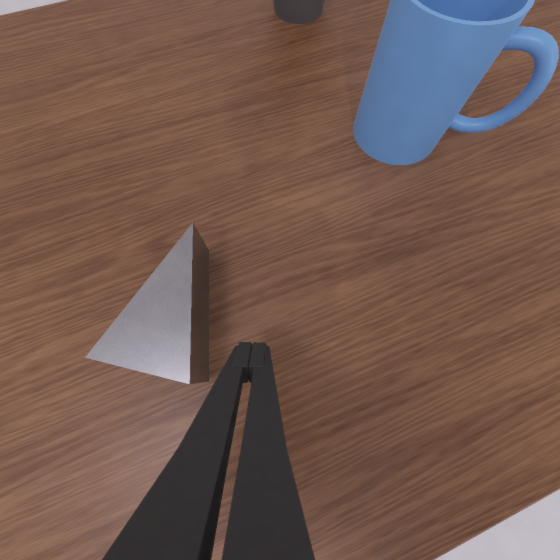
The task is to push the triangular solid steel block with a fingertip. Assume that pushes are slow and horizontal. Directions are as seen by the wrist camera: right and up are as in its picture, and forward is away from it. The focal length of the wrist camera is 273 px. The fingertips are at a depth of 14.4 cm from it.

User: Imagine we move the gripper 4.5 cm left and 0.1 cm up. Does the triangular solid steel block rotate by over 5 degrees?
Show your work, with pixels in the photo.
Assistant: The push goes from (252, 349) to (168, 346).
In the photo, it goes mostly left.
The center of mass is at (171, 321). Projected to the push's height, it's at (163, 318).
The push's line passes below the center of mass.
Pushing left, below the center of mass, turns it clockwise.
Answer: Yes
